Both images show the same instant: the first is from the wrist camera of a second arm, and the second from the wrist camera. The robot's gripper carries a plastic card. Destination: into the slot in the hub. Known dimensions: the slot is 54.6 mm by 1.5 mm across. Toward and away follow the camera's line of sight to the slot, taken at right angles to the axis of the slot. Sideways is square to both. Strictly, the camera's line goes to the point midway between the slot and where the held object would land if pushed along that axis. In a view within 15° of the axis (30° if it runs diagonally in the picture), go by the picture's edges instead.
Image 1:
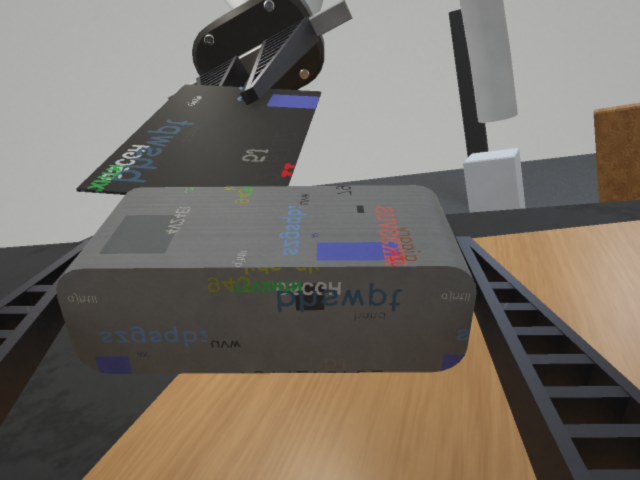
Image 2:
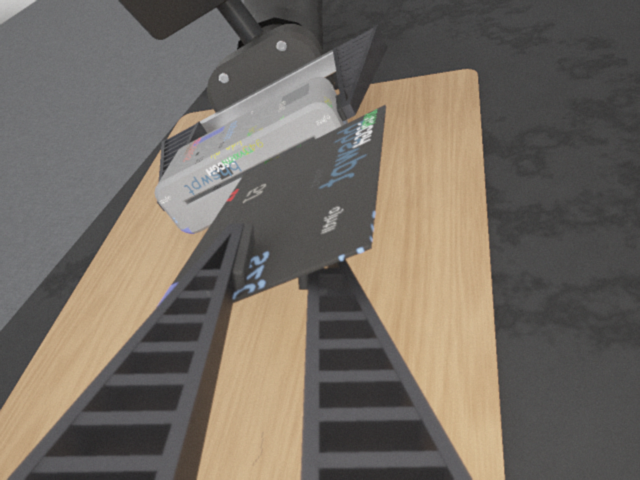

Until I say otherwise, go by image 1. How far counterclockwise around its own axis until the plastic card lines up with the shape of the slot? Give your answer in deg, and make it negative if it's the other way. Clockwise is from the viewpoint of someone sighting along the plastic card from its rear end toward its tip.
-1.6
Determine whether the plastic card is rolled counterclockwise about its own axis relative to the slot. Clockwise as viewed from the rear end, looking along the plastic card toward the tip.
Yes
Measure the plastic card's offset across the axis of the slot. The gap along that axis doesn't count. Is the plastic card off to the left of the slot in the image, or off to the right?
It's off to the left.
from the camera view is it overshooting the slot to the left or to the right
to the left
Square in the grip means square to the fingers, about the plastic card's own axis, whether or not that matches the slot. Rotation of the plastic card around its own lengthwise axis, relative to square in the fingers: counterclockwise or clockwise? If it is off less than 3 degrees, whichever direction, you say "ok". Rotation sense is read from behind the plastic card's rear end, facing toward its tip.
Counterclockwise
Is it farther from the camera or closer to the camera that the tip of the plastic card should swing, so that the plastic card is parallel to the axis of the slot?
Closer
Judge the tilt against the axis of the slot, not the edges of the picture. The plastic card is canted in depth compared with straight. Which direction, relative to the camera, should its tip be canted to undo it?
Toward the camera
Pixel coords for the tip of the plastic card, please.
(176, 197)
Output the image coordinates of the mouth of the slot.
(282, 225)
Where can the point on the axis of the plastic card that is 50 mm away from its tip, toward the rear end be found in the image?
(228, 123)
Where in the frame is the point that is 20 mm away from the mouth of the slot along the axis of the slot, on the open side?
(287, 191)
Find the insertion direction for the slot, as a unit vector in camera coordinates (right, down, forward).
[0.00, 0.50, -0.87]
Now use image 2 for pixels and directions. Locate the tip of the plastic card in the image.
(311, 142)
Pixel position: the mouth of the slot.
(248, 172)
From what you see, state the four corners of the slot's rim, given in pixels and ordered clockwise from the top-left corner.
(186, 201), (311, 138), (313, 141), (188, 204)
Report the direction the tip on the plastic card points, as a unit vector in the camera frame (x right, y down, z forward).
[0.13, -0.50, 0.85]
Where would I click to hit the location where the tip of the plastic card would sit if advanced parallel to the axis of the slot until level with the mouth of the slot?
(311, 131)
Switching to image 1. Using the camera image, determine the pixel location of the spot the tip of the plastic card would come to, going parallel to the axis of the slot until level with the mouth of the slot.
(166, 216)
